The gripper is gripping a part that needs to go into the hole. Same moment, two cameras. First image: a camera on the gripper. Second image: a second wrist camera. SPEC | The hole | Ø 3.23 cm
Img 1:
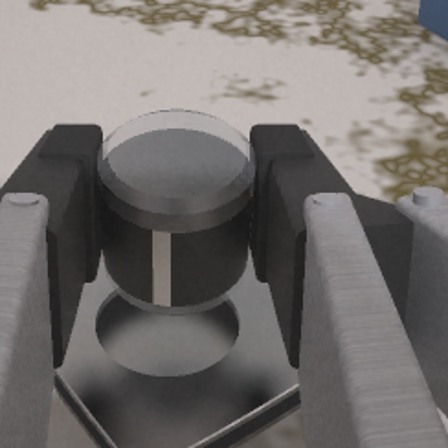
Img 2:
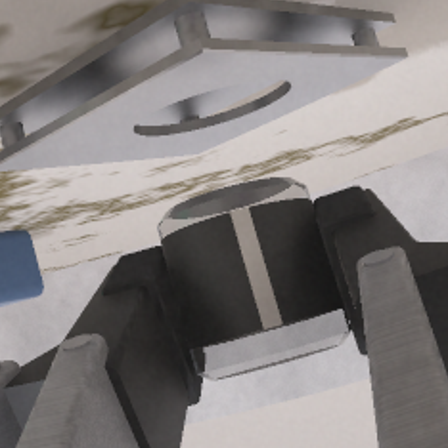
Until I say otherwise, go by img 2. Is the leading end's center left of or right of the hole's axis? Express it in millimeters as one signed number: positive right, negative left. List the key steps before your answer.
Leading end at (229, 199), hole at (212, 109)
Gap along the axis ≈ 17.9 mm
Pushed straight in, it lands at (204, 112)
Its miss has a component of 9.3 px left
Scale that way ≈ 5.1 px/mm
Offset = 9.3 / 5.1 = 1.8 mm
So: -1.8
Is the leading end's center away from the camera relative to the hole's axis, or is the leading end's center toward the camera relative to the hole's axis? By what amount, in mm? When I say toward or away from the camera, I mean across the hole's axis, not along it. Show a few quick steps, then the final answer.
Img 2: leading end at (229, 199), hole at (212, 109)
Img 1: leading end at (175, 266), hole at (167, 322)
Let g be the gap along the axis, d the offset away from img 2's camera, and s the offset to the right in img 2
s ≈ -1.8 mm
In img 2 it looks 17.5 mm out along the axis: 0.98 g + 0.21 d = 17.5
In img 1 it looks 12.0 mm out along the axis: 0.67 g + 0.74 d + 0.09 s = 12.0
Solving: g = 17.8 mm, d = 0.3 mm
So: Away, 0.3 mm
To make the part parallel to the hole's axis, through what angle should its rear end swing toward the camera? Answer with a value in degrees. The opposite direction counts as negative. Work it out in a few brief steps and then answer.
If it were straight, the part would be seen about 84° from end-on
It's seen about 80° from end-on
Its rear end leans 84 - 80 = 4° toward the camera, so its leading end points away from the camera
So: -4
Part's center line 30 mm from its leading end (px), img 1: (176, 162)
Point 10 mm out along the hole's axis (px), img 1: (167, 292)
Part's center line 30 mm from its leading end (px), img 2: (273, 348)
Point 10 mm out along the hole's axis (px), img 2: (227, 157)
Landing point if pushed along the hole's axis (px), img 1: (175, 322)
